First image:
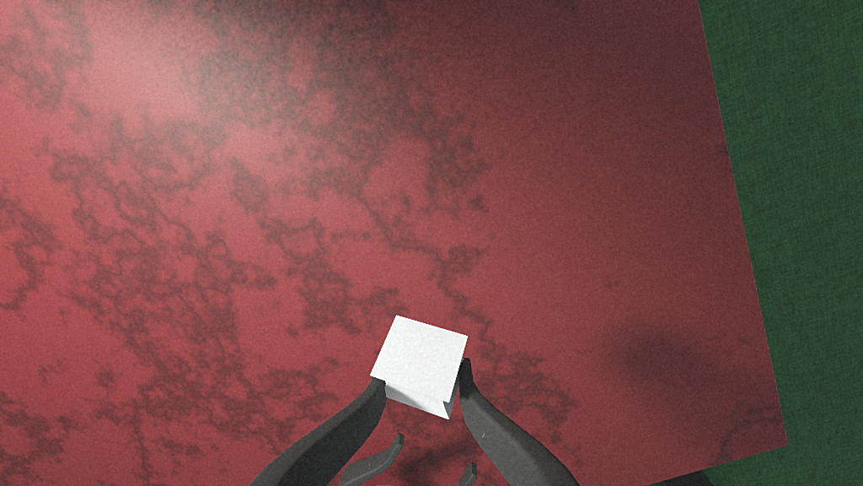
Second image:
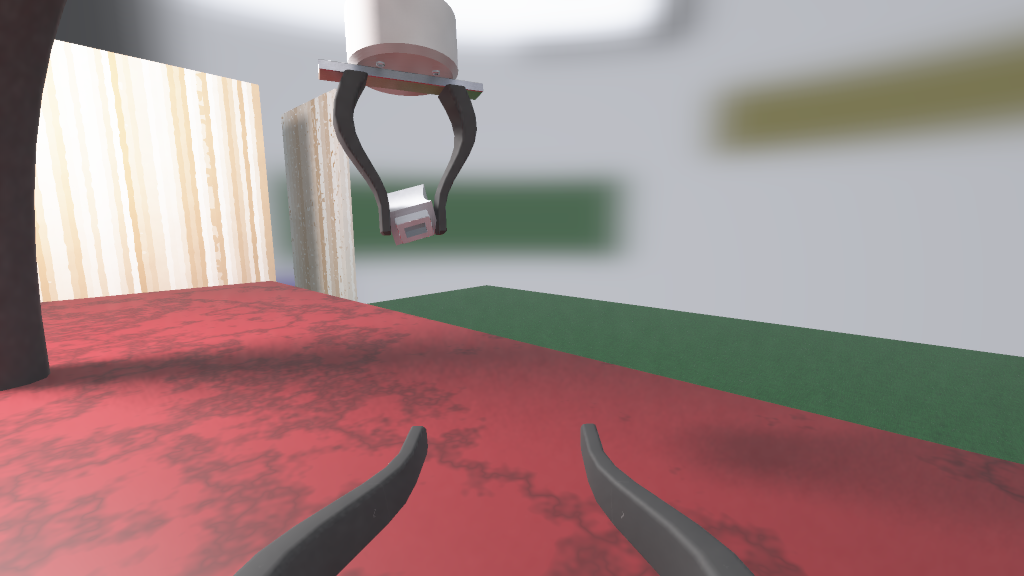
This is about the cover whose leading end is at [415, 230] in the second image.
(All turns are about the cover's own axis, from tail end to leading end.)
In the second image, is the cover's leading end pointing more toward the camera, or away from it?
toward
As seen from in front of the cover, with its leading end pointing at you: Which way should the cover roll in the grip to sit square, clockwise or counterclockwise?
clockwise
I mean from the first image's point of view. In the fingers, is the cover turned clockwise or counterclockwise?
clockwise
